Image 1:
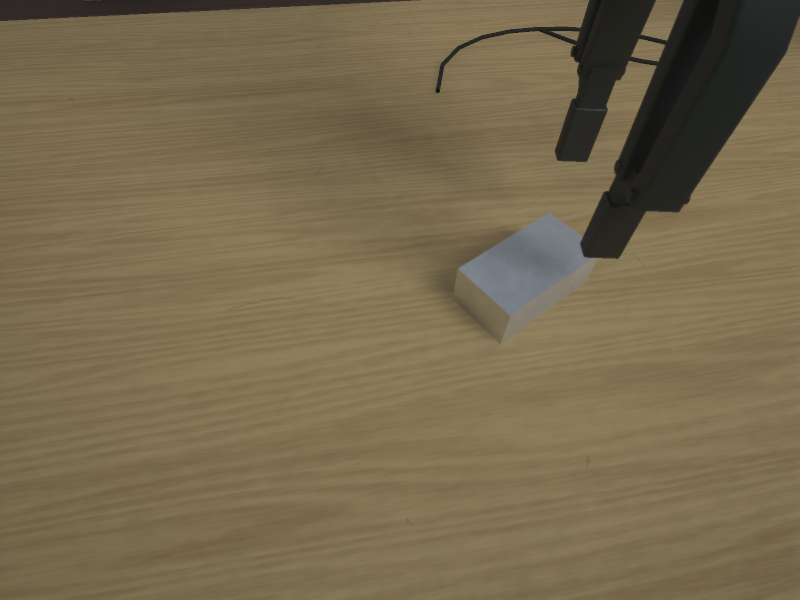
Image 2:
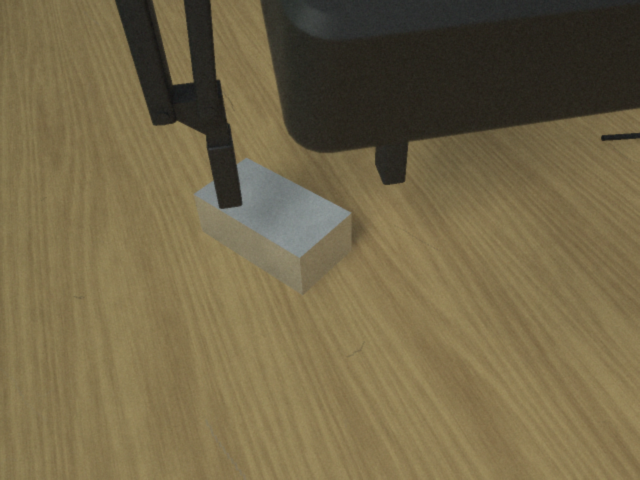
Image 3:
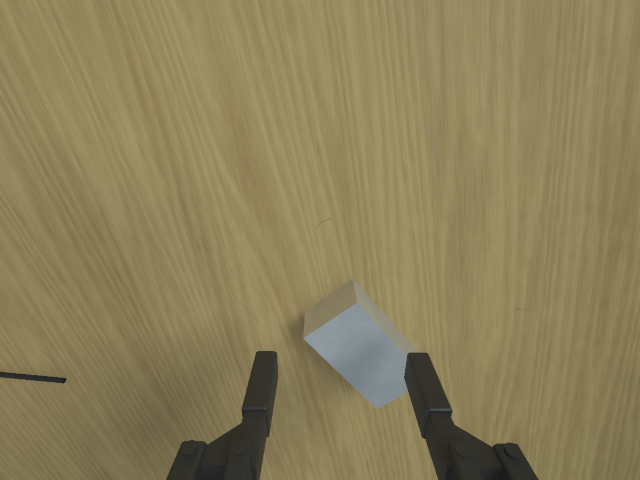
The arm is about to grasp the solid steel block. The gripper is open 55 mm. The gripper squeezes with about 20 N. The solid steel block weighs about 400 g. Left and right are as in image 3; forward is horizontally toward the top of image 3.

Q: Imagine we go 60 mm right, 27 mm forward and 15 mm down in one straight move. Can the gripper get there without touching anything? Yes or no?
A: Yes
